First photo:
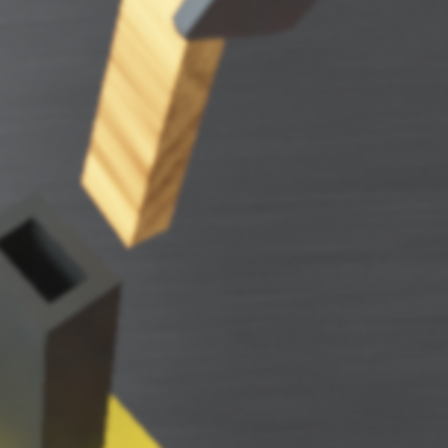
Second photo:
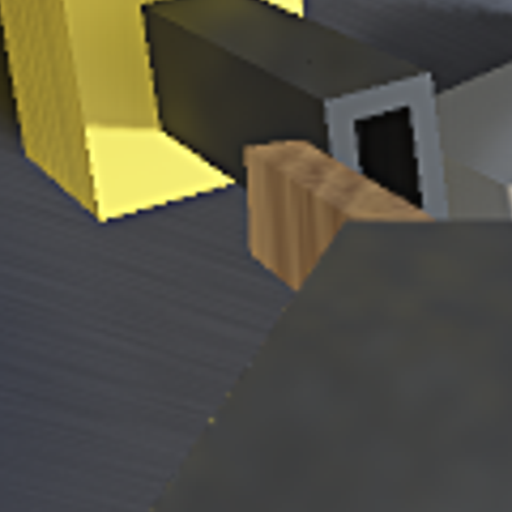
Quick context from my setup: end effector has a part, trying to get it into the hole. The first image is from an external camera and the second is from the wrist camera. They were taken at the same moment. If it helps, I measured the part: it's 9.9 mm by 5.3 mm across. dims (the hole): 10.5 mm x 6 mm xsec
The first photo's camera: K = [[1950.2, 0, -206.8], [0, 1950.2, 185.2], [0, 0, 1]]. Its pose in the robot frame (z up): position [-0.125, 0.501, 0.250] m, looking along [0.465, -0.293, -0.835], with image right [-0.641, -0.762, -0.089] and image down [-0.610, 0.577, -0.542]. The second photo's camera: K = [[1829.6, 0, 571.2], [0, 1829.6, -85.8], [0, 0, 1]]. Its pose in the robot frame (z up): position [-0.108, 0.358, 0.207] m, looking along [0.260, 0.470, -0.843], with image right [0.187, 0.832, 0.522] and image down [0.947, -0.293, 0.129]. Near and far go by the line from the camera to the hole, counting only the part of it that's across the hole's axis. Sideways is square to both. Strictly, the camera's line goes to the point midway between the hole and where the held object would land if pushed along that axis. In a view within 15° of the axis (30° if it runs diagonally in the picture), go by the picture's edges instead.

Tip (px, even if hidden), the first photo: [124, 207]

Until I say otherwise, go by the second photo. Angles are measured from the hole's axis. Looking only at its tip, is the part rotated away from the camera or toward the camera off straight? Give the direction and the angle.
Away from the camera, 4.9°

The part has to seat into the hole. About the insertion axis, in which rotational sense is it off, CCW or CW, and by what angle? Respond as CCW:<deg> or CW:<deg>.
CW:6.6
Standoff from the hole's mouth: 1 mm

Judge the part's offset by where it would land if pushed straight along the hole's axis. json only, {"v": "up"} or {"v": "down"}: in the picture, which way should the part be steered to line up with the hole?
{"v": "up"}
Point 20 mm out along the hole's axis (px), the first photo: [43, 164]
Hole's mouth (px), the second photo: [388, 165]
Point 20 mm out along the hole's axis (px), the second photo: [491, 222]
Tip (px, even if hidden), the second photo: [274, 195]
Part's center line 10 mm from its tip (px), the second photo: [311, 221]
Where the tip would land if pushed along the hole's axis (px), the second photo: [272, 193]
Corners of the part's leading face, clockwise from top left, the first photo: [88, 187], [118, 172], [160, 229], [129, 243]
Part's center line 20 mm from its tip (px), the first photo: [149, 110]
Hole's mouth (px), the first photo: [40, 260]

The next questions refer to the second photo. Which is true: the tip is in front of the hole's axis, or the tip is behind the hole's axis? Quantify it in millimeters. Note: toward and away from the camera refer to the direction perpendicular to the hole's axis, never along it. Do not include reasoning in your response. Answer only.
9 mm in front

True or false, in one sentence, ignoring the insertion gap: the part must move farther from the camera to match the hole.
True, it must move farther from the camera.
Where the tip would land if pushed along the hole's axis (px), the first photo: [124, 210]

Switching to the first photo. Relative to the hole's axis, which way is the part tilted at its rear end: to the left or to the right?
Right

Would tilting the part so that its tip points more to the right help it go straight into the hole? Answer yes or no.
yes
